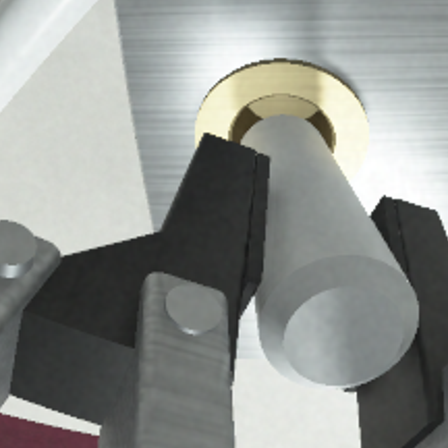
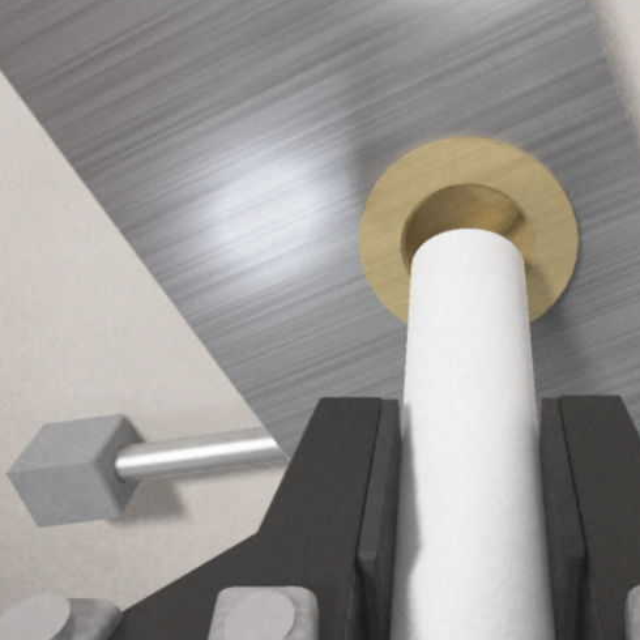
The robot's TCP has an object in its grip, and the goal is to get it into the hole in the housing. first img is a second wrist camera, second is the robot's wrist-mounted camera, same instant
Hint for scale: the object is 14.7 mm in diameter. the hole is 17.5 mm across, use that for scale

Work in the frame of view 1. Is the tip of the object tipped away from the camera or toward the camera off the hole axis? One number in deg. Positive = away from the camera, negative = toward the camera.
18
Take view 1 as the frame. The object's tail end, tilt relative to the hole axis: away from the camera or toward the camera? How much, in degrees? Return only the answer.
toward, 18°
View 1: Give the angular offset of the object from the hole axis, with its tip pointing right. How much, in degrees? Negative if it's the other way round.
-6
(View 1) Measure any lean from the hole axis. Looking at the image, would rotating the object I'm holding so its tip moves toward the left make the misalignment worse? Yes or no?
Yes
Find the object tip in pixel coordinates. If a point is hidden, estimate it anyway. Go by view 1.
(281, 154)
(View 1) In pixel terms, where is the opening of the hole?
(281, 141)
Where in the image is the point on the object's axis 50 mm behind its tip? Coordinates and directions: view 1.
(334, 308)
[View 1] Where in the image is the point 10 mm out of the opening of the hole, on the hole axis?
(280, 176)
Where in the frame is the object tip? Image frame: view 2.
(467, 258)
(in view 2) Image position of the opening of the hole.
(468, 247)
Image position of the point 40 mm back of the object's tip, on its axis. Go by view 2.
(471, 558)
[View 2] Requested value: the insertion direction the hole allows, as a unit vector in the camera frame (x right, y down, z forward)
[0.00, -0.46, 0.89]
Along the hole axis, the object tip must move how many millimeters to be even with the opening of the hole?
3.7 mm
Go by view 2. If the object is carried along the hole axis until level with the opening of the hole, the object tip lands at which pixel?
(467, 246)
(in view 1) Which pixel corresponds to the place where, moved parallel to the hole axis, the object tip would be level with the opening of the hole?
(281, 141)
